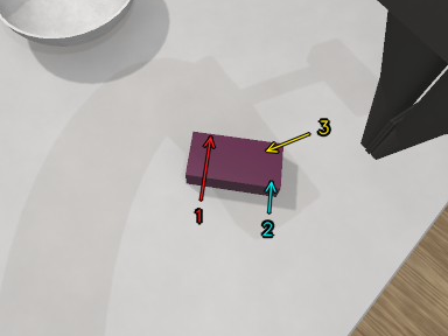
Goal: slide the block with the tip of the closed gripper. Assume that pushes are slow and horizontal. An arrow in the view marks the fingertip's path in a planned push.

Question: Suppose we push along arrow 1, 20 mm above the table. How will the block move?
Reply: It slides, and turns clockwise by about 50° (seen from above).
